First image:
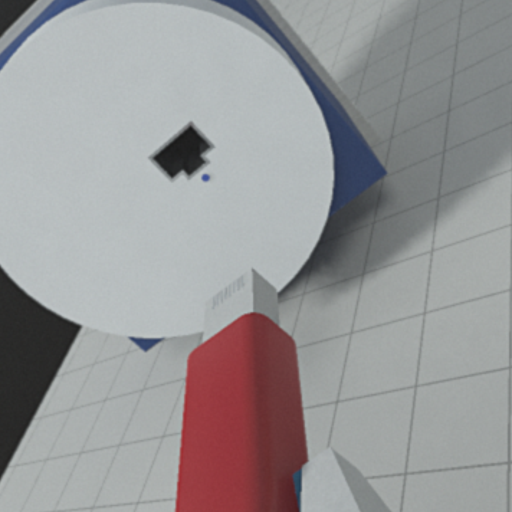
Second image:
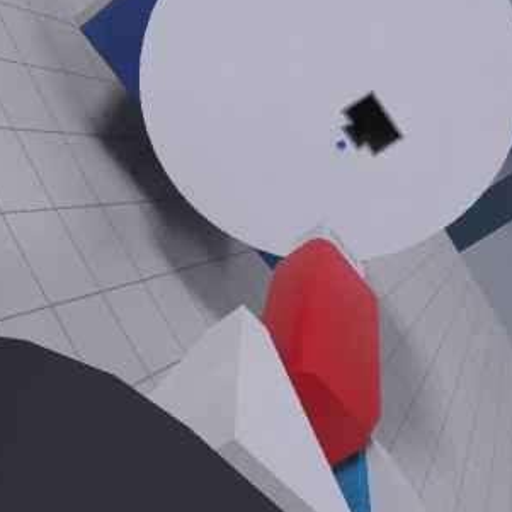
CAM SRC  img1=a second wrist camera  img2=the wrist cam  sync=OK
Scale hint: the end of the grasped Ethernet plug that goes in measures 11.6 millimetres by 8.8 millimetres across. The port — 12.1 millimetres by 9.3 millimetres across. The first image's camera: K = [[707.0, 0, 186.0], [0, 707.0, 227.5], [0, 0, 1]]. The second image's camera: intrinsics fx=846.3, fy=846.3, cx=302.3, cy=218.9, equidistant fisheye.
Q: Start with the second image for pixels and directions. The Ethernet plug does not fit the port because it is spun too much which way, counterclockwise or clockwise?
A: counterclockwise
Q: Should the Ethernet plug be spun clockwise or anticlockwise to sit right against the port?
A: clockwise
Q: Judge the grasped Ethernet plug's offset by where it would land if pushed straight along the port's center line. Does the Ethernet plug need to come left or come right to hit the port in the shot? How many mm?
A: Right, 12.1 mm
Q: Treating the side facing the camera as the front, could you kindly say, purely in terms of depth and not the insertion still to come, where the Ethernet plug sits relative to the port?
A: Behind it
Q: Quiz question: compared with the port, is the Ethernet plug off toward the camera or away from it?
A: Away from it
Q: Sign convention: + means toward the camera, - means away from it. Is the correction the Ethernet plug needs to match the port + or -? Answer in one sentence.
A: The correction is +.
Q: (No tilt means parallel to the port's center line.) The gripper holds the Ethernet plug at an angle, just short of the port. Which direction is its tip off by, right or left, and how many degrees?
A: Right, 3 degrees
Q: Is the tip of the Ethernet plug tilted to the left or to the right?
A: The tip is tilted to the right.
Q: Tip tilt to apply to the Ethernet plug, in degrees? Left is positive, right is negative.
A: +3°
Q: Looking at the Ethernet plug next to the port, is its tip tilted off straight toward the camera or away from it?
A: Its tip is tilted off away from the camera.
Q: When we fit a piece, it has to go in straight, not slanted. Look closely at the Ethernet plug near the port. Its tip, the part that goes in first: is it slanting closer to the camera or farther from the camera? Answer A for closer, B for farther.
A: B
